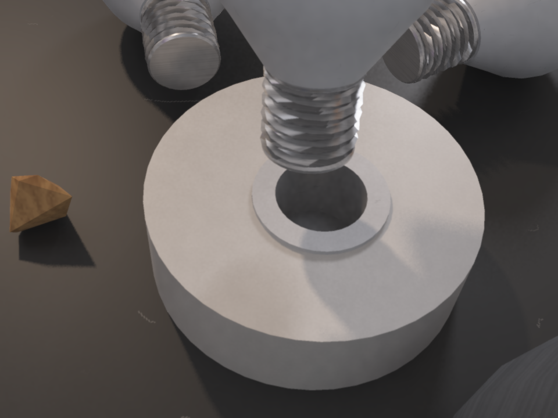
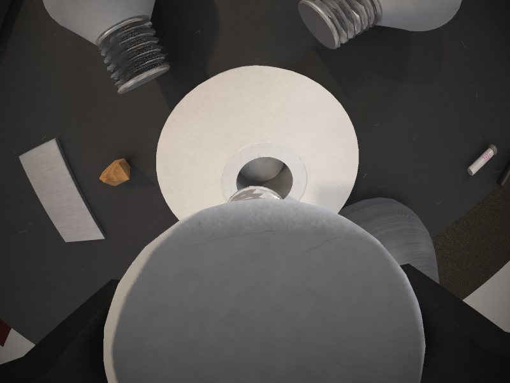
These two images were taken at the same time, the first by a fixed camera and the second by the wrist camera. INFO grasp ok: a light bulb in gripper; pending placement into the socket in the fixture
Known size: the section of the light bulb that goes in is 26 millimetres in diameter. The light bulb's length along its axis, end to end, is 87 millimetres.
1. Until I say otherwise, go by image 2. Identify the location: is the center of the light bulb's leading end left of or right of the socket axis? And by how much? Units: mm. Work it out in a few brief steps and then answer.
Leading end at (255, 215), socket at (264, 183)
Gap along the axis ≈ 21.7 mm
Pushed straight in, it lands at (253, 187)
Its miss has a component of 12.1 px left
Scale that way ≈ 2.1 px/mm
Offset = 12.1 / 2.1 = 5.8 mm
Final answer: left, 5.8 mm
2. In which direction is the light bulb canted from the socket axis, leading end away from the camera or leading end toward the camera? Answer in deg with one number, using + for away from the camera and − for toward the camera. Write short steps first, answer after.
If it were straight, the light bulb would be seen about 37° from end-on
It's seen about 26° from end-on
Its rear end leans 37 - 26 = 11° toward the camera, so its leading end points away from the camera
Final answer: 11
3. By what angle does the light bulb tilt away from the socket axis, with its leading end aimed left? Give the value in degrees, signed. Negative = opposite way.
0
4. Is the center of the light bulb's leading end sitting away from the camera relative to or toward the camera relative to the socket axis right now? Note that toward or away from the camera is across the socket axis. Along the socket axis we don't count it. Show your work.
Image 2: leading end at (255, 215), socket at (264, 183)
Image 1: leading end at (307, 146), socket at (321, 194)
Let g be the gap along the axis, d the offset away from image 2's camera, and s the offset to the right in image 2
s ≈ -5.7 mm
In image 2 it looks 11.8 mm out along the axis: 0.5 g + 0.86 d + 0.04 s = 11.8
In image 1 it looks 12.0 mm out along the axis: 0.63 g - 0.77 d + 0.11 s = 12.0
Solving: g = 21.7 mm, d = 1.4 mm
Final answer: away
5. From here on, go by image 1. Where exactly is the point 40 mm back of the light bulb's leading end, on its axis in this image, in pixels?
(319, 7)
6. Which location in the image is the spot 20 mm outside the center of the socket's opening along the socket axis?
(328, 148)
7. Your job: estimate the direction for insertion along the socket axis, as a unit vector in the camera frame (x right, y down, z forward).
[-0.05, 0.61, 0.79]
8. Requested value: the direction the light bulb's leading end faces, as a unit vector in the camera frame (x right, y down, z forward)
[-0.04, 0.76, 0.65]
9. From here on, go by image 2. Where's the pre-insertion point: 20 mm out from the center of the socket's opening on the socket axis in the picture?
(269, 207)
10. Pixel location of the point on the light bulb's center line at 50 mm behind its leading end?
(262, 313)
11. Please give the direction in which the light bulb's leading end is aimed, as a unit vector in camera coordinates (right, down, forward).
[-0.02, -0.34, 0.94]
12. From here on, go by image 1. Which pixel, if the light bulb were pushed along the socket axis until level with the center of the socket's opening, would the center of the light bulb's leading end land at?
(301, 197)
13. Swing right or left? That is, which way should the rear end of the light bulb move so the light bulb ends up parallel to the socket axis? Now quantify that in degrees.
right, 2 deg
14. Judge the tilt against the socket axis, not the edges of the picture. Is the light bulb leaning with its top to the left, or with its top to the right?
Top to the left
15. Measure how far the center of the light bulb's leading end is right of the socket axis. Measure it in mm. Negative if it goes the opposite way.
-5.5
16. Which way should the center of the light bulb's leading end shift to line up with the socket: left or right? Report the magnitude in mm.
right, 5.5 mm
